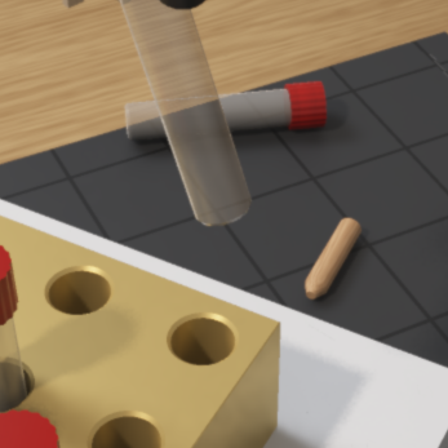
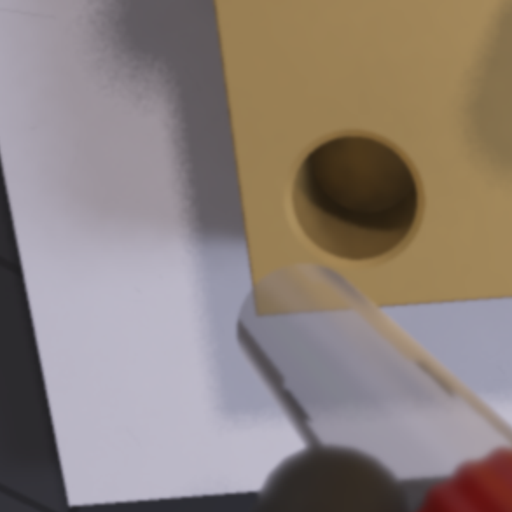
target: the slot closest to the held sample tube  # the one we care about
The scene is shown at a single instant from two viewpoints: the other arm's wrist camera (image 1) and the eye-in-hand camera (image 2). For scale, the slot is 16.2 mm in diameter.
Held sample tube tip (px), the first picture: (224, 210)
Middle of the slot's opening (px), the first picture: (202, 338)
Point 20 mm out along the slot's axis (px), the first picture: (201, 281)
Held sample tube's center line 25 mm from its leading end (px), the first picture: (192, 116)
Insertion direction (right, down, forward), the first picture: [-0.01, 0.70, 0.71]
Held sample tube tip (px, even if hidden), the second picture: (299, 325)
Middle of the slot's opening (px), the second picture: (354, 200)
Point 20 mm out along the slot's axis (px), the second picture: (345, 234)
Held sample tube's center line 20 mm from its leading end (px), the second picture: (352, 383)
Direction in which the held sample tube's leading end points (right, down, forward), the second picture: [-0.39, -0.34, 0.86]
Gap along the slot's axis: 40.5 mm
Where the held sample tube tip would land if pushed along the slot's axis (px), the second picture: (328, 238)
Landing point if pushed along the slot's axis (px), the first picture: (225, 331)
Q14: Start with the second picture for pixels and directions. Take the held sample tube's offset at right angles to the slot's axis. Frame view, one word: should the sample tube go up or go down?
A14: up
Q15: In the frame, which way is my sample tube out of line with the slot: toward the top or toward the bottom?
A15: bottom
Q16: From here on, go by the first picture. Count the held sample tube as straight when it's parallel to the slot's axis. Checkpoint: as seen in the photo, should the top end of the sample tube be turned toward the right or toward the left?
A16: right
